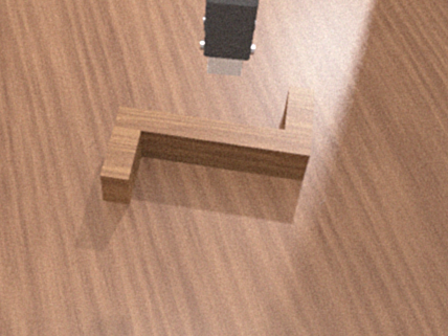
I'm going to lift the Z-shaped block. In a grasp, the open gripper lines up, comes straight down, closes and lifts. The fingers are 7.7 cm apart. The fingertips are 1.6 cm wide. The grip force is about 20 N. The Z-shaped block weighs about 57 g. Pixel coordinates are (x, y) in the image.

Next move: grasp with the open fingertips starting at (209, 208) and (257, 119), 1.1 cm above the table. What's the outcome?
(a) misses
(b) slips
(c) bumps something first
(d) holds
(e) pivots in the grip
d
